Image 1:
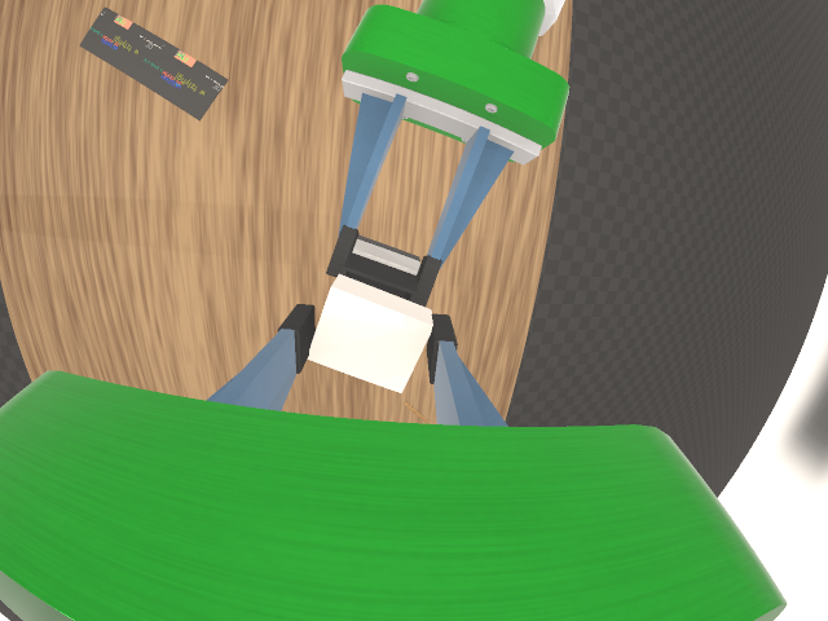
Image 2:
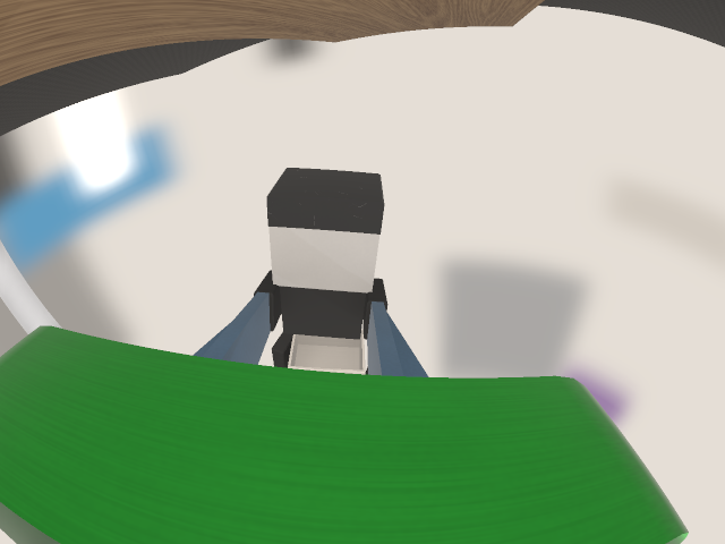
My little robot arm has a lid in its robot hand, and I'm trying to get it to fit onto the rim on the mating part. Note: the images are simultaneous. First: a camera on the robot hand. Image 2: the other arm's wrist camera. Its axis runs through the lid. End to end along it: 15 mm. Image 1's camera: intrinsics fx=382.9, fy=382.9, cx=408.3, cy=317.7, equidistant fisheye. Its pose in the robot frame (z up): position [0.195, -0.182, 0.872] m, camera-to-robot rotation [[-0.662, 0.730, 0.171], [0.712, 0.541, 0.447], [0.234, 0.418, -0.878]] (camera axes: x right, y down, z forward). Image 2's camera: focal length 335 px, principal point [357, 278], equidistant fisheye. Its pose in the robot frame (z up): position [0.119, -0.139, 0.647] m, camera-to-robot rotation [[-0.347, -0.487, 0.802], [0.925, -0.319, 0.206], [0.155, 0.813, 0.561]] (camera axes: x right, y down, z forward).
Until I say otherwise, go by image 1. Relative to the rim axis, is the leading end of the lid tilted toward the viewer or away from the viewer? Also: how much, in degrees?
0°
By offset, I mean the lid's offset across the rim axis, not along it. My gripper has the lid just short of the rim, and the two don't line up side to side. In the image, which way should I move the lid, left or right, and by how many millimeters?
Left, 2 mm
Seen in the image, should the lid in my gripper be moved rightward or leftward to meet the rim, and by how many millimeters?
Leftward, 2 mm
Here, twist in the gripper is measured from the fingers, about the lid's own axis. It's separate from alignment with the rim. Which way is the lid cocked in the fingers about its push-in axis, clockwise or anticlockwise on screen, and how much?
clockwise, 18°
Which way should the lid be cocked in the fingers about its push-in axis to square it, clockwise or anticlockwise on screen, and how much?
anticlockwise, 18°
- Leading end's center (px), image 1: [371, 325]
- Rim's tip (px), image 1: [370, 306]
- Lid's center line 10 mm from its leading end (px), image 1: [369, 337]
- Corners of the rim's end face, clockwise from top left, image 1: [343, 266], [417, 292], [397, 343], [326, 319]
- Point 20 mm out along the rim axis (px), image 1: [365, 326]
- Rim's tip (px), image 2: [324, 316]
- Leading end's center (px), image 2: [327, 347]
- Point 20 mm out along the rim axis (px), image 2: [323, 348]
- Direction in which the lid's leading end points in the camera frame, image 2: [0.08, -0.80, -0.59]
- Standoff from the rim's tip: 19 mm
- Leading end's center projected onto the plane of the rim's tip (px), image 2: [328, 317]
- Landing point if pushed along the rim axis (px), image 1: [376, 306]
